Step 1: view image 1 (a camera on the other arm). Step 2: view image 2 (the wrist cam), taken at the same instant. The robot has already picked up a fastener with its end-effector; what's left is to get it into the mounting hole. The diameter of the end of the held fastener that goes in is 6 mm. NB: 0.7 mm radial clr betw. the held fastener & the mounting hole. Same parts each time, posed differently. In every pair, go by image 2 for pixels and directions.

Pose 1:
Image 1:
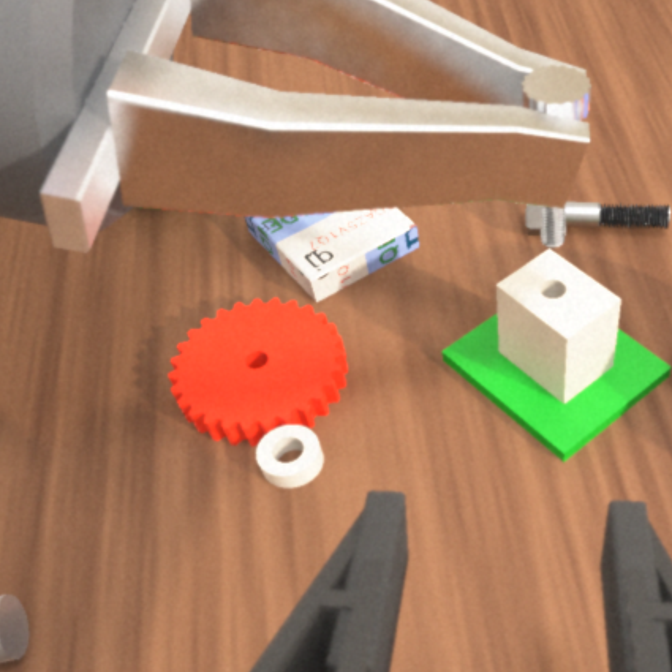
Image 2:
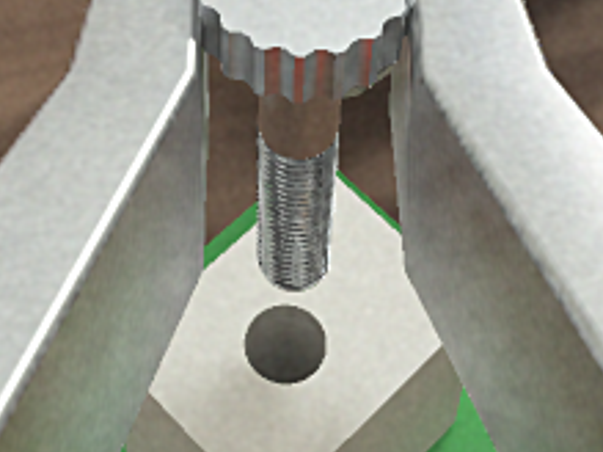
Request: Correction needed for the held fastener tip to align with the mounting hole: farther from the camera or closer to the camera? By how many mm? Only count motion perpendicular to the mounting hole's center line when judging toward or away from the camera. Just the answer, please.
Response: Farther, 0.4 mm
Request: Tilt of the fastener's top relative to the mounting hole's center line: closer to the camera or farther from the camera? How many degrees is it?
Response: 0°
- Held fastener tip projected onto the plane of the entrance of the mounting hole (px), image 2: [290, 348]
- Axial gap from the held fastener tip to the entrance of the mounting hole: 17.1 mm

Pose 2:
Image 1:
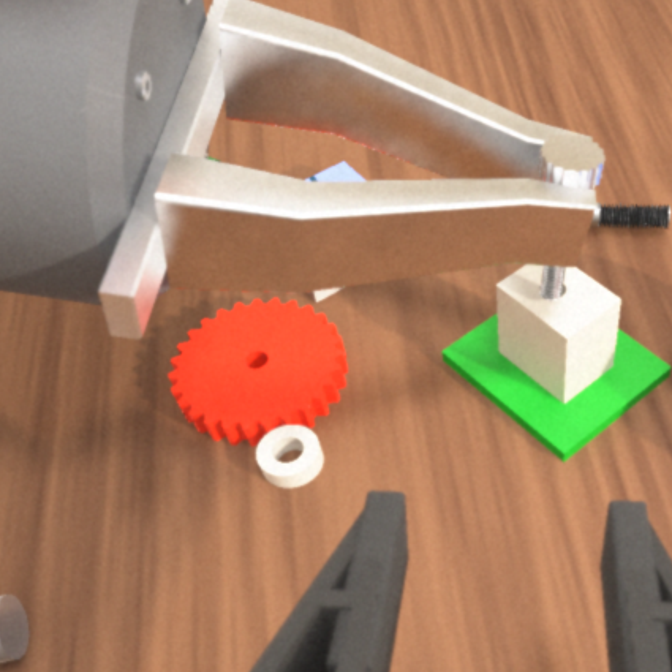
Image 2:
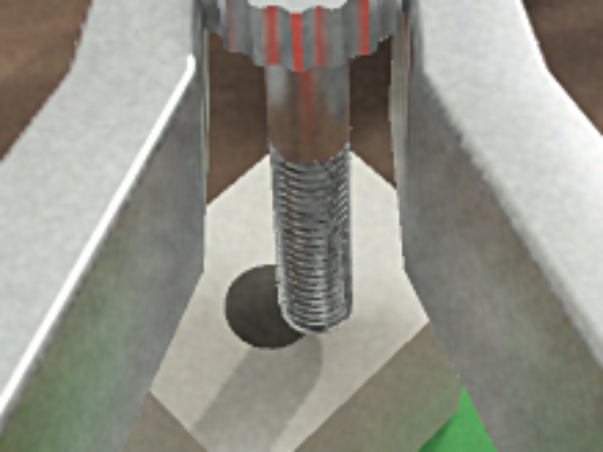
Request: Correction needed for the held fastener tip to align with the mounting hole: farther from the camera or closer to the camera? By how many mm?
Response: Farther, 0.6 mm
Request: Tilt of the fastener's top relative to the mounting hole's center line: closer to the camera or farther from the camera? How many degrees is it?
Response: Farther, 6°
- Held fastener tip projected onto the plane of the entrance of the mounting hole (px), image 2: [315, 314]
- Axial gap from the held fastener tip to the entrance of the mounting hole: 1.8 mm

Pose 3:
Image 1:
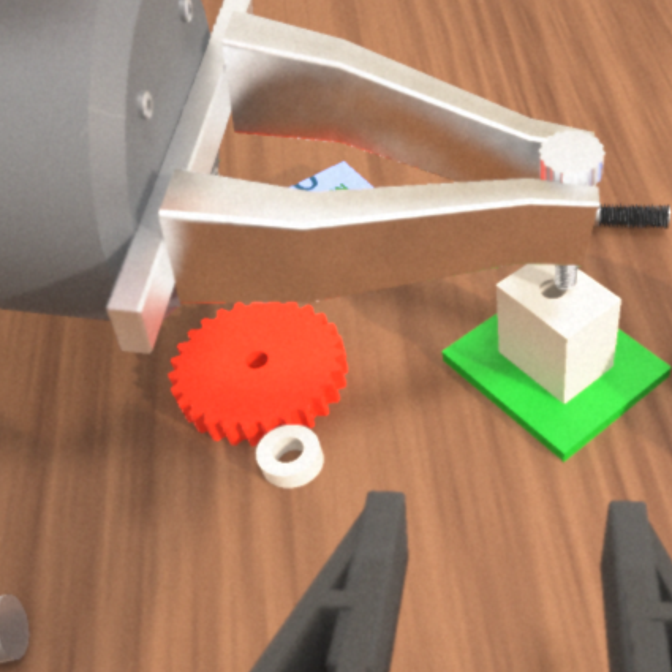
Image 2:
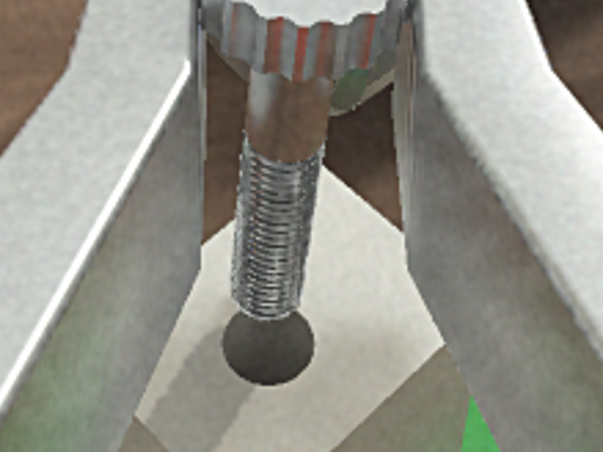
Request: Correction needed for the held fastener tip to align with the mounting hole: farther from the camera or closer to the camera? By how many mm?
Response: Closer, 3.3 mm
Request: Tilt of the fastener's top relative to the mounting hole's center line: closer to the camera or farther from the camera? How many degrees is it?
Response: 0°
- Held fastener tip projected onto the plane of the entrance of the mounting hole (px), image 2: [266, 305]
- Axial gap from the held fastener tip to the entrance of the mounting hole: 2.3 mm

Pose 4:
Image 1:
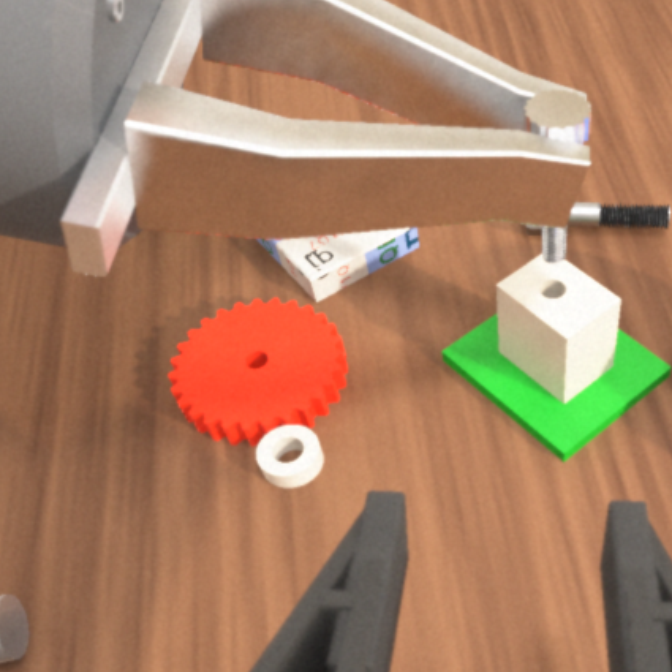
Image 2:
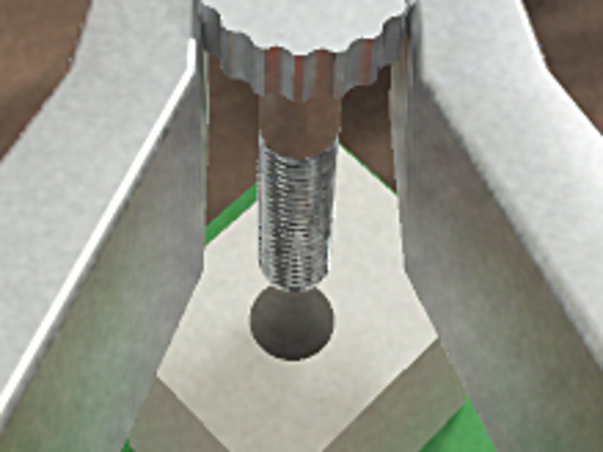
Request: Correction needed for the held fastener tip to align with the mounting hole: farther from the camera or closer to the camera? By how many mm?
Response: 0.0 mm
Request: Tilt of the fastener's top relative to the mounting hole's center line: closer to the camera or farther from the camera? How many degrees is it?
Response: 0°
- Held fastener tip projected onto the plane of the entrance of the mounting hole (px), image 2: [292, 319]
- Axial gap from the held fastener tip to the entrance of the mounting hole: 11.2 mm

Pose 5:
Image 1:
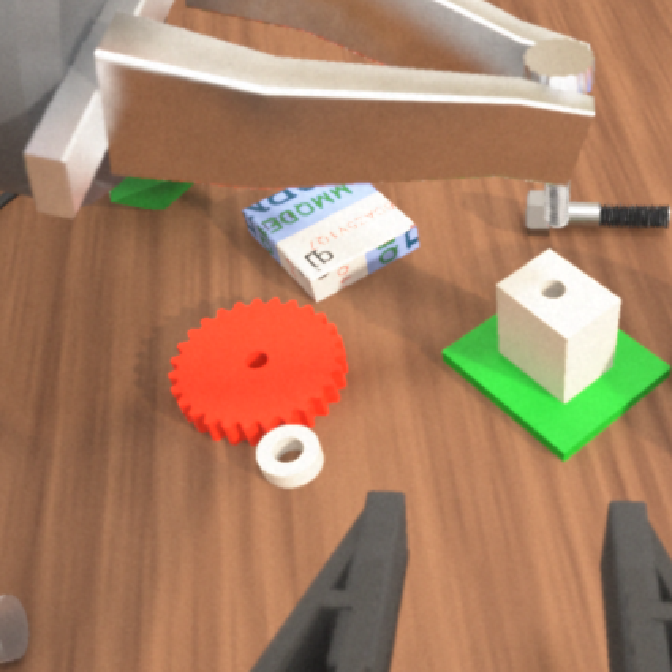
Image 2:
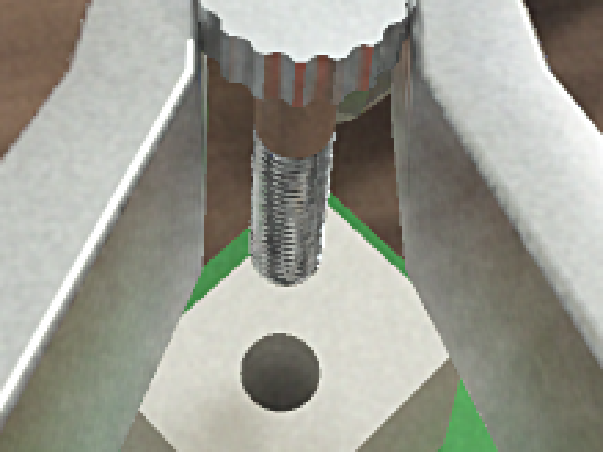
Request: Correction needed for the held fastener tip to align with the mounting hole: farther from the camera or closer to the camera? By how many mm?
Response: Closer, 0.5 mm
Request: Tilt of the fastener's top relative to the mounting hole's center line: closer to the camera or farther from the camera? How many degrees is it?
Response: Closer, 1°
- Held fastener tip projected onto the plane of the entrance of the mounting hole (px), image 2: [280, 367]
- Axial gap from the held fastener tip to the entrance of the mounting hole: 23.0 mm
